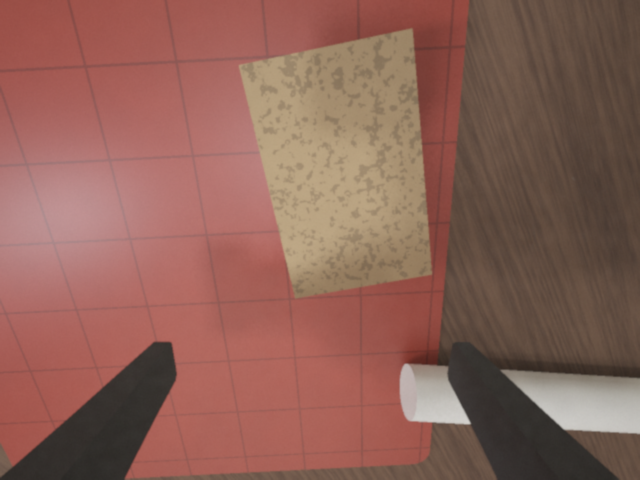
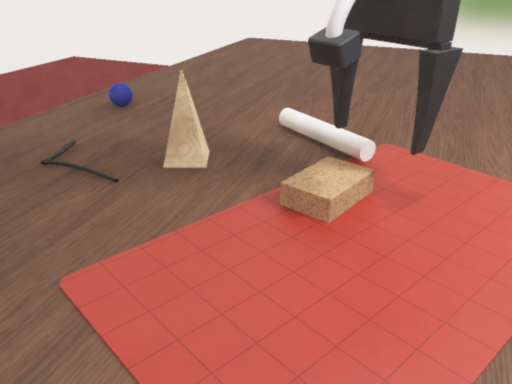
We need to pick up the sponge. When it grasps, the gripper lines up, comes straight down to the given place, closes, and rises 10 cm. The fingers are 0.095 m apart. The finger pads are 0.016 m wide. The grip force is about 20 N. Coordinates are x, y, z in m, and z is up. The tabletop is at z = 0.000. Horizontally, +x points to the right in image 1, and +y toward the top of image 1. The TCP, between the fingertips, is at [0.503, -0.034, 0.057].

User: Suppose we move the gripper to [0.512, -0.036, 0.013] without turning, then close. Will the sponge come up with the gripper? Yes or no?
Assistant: No

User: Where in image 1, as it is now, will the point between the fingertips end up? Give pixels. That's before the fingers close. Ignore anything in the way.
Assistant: [332, 298]

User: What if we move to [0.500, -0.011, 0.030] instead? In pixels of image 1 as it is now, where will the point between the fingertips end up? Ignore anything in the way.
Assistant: [305, 265]

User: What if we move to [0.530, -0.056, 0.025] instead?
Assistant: [371, 350]

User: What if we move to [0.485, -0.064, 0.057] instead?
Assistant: [266, 425]

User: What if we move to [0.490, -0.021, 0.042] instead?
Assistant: [280, 302]
